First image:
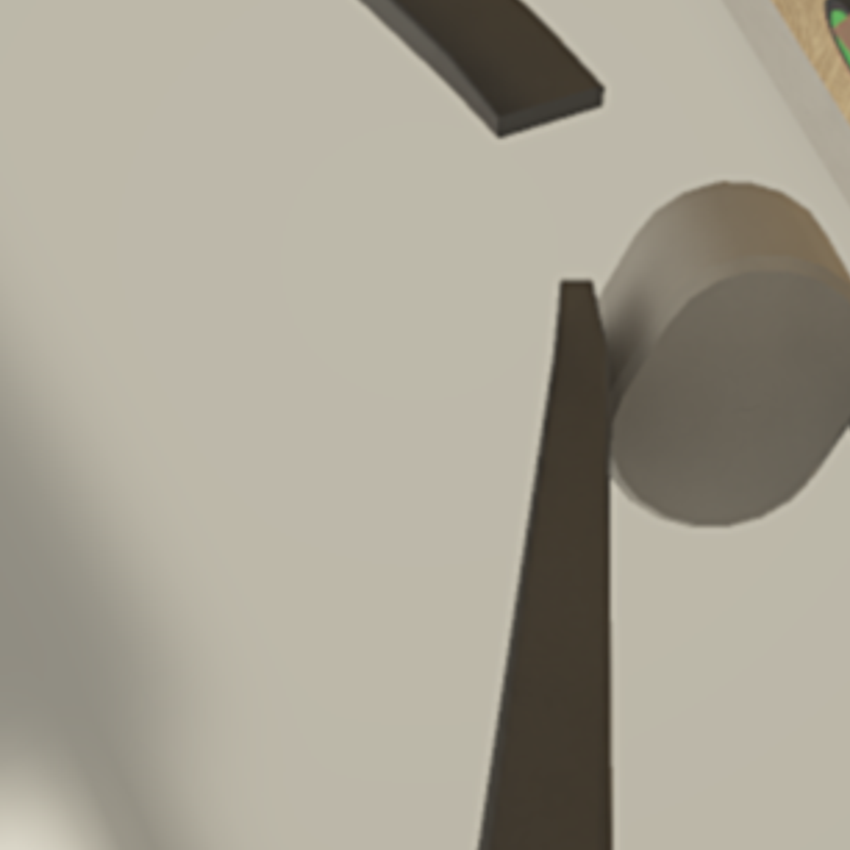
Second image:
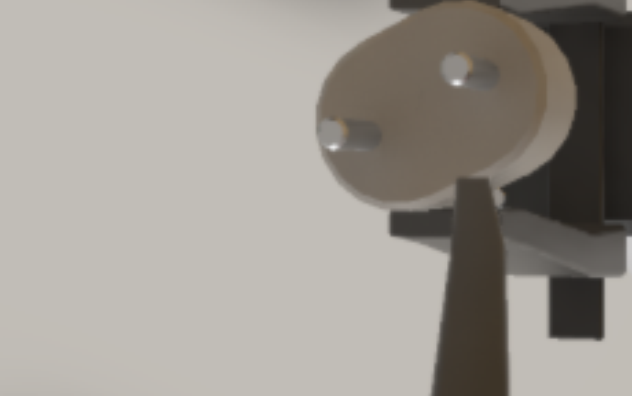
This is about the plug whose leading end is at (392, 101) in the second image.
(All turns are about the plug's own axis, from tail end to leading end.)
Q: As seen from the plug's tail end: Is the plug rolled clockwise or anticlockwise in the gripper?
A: clockwise
